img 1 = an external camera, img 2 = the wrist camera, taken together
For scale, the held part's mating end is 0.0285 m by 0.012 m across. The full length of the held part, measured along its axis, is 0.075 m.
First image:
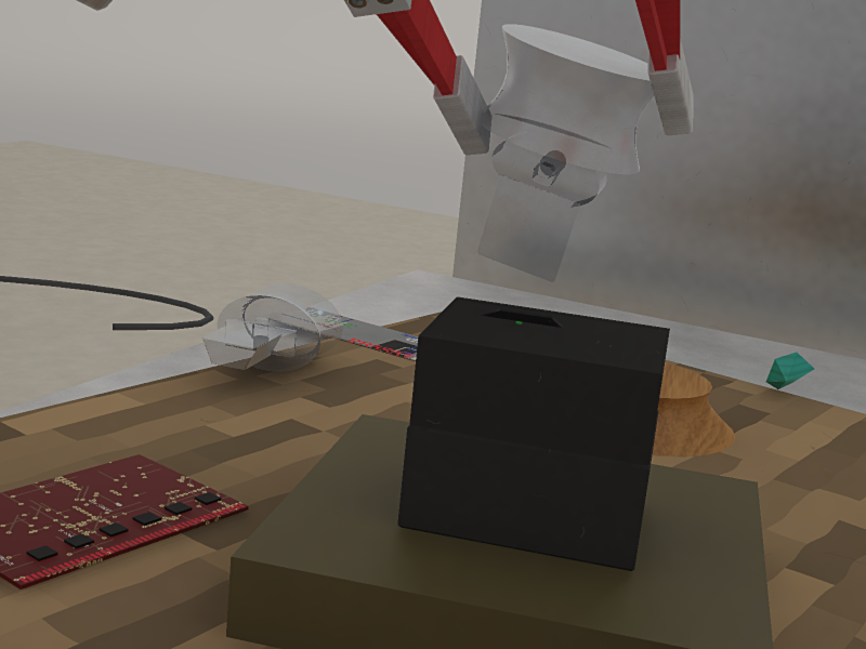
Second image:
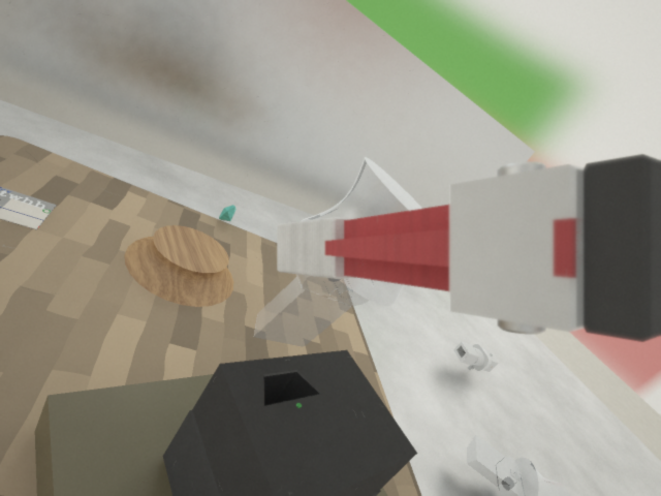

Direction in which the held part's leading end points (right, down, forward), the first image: [-0.25, 0.87, 0.42]
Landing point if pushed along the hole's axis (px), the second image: [260, 353]
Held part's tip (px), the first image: [519, 263]
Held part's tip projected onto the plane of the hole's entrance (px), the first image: [515, 303]
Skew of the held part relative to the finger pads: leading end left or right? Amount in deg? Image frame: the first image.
24° left
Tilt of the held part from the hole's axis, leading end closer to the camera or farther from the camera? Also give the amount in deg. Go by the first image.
10° farther
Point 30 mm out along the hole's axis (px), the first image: [534, 228]
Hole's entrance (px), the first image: [523, 316]
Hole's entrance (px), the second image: [288, 385]
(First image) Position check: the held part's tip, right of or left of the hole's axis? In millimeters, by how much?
3.3 mm left
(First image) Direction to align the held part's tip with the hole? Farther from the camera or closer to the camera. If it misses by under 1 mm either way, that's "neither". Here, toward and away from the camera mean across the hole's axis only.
Closer
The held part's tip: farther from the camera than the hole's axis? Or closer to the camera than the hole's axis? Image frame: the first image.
Farther
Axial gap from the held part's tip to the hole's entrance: 14.2 mm
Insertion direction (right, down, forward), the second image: [-0.51, 0.78, 0.37]
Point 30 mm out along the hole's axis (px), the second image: [324, 334]
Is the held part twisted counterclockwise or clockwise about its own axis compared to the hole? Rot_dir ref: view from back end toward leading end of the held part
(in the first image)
Clockwise
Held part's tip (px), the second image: [275, 330]
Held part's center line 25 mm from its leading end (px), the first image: [540, 196]
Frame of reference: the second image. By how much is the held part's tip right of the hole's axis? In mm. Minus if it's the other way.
-17.0
